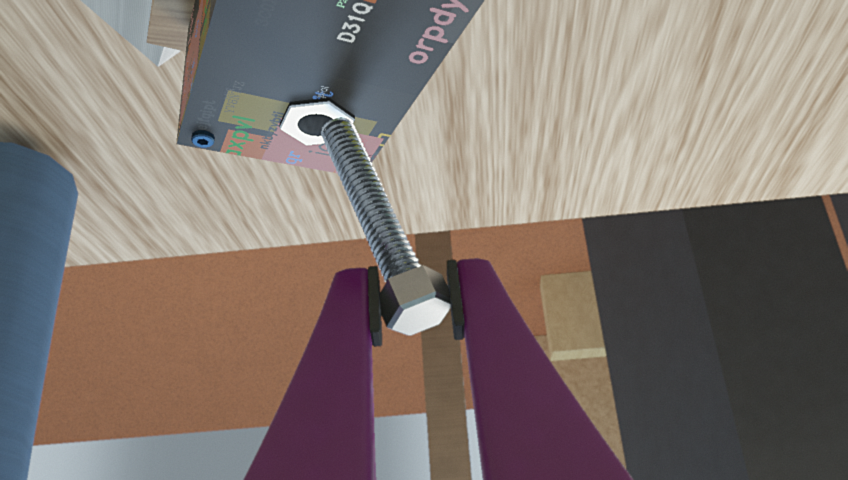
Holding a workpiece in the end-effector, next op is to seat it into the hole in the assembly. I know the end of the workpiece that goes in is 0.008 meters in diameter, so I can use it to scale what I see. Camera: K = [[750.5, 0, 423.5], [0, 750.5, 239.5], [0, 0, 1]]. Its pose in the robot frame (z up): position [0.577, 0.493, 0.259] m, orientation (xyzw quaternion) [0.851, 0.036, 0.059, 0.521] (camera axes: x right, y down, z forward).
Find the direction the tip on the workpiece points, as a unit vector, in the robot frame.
[-0.30, -0.17, -0.94]
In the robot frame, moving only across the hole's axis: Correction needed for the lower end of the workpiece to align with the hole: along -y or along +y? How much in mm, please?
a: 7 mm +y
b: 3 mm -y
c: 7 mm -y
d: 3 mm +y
b
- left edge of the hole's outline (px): [296, 125]
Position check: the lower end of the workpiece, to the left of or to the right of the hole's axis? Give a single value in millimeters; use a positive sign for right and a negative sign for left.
4
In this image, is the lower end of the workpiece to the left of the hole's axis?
no
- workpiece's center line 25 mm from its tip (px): [372, 208]
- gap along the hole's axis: 3 mm
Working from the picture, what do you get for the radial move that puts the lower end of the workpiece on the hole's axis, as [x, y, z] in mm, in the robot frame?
[-4.5, -2.5, 0.0]
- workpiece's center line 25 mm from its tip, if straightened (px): [337, 223]
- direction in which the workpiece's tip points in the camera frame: [-0.37, -0.76, 0.53]
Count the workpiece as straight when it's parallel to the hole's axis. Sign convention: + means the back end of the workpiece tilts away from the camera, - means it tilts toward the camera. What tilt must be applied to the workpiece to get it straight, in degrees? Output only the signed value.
+10.0
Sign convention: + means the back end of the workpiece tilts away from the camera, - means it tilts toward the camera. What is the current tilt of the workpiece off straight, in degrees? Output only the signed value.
-10.0
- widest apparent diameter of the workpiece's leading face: 33 px
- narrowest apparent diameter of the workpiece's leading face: 23 px
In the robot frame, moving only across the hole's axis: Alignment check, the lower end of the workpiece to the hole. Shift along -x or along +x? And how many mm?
4 mm -x
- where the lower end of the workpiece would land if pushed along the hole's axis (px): [336, 119]
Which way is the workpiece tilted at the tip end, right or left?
Left
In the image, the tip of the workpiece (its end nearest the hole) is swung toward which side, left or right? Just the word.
left
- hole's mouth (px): [317, 125]
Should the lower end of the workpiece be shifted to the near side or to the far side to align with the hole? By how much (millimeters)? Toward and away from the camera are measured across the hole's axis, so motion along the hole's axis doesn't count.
2 mm to the far side
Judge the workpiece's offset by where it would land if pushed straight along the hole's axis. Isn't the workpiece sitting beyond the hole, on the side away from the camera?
No
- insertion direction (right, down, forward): [-0.06, -0.89, 0.45]
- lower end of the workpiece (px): [336, 128]
